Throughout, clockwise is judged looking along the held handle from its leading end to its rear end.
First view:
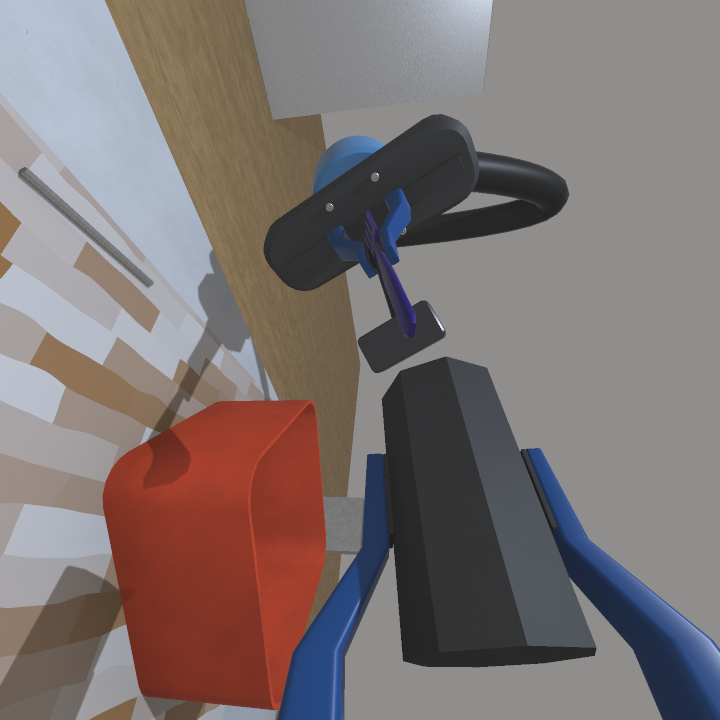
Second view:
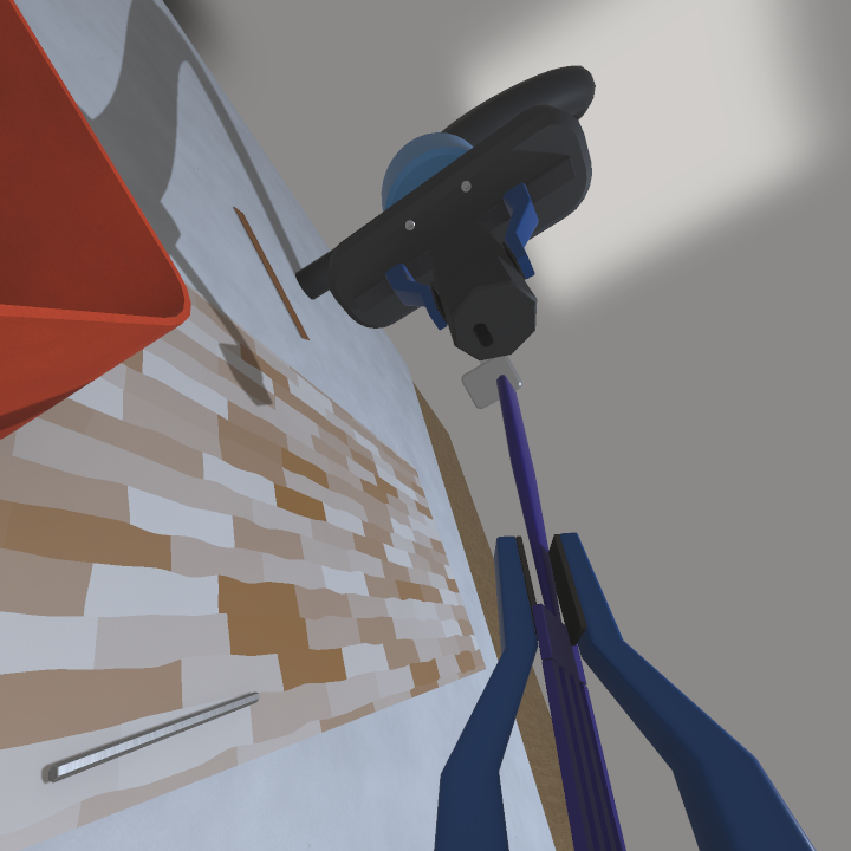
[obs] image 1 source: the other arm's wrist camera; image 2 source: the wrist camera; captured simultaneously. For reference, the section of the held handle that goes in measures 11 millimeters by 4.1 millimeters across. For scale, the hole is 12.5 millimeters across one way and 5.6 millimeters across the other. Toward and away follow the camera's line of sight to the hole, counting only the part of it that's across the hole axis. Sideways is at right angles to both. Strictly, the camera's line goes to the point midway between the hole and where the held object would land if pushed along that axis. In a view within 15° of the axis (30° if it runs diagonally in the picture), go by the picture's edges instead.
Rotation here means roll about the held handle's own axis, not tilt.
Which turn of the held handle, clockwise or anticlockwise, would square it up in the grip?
Anticlockwise
